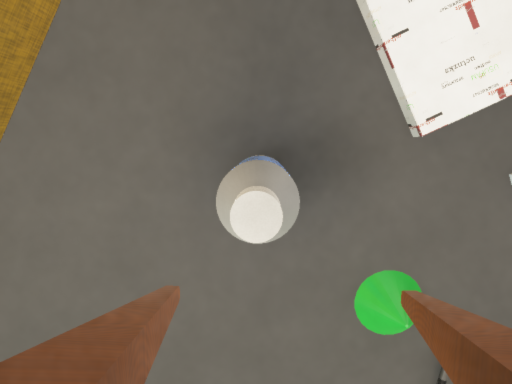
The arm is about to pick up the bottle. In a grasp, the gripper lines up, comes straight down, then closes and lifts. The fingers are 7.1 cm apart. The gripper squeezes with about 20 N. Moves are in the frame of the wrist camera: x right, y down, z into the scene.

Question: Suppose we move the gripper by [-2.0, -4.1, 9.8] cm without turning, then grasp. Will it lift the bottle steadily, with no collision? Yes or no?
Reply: No

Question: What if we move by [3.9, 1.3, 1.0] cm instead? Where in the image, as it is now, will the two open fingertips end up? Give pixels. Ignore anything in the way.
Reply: [297, 321] and [502, 325]

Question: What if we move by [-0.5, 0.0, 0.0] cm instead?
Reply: [164, 292] and [385, 296]
